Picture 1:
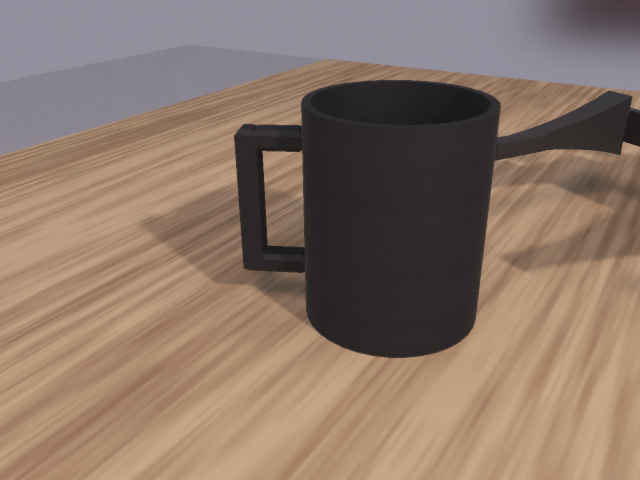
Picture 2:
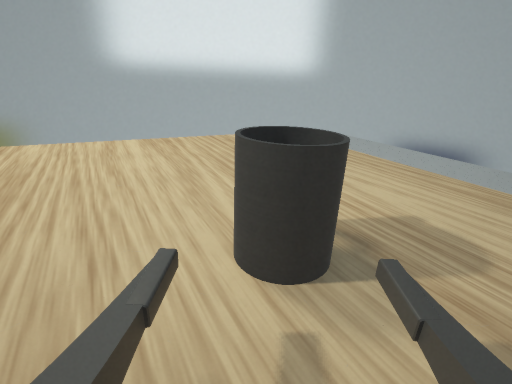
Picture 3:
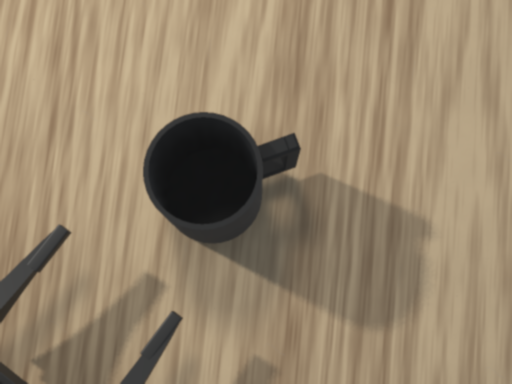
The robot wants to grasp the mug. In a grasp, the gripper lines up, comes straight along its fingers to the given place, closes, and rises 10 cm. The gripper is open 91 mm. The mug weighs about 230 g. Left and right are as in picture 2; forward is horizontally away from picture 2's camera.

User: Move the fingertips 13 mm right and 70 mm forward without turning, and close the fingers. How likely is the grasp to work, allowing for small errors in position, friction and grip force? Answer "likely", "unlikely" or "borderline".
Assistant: borderline
